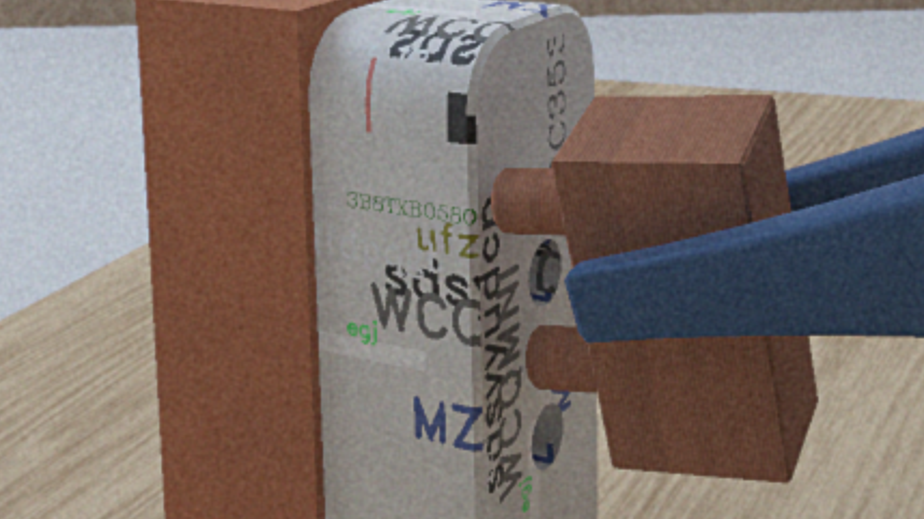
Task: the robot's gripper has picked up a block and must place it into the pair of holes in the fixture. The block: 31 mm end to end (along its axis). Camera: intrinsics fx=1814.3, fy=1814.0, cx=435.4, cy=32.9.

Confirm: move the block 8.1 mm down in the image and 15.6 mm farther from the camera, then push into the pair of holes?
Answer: No. Tilt the block's tail end 7° down in the image and 5° closer to the camera, pivoting on its leading end. Turn it 15° clockwise, as seen from its tail end. Then make that move, and push it straight in.
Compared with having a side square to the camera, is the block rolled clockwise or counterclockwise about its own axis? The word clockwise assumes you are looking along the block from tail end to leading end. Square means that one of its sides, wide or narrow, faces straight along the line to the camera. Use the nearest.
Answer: Counterclockwise
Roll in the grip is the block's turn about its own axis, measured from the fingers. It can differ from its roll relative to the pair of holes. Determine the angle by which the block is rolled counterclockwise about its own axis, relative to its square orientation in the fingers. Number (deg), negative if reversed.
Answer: 15
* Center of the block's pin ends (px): (519, 280)
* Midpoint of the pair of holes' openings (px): (546, 355)
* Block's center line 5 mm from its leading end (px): (559, 281)
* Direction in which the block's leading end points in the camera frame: [-0.91, 0.02, 0.42]
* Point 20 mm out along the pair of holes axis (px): (698, 384)
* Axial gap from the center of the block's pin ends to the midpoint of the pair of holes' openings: 2.8 mm
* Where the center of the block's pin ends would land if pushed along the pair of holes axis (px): (498, 276)
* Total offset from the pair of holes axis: 17.6 mm
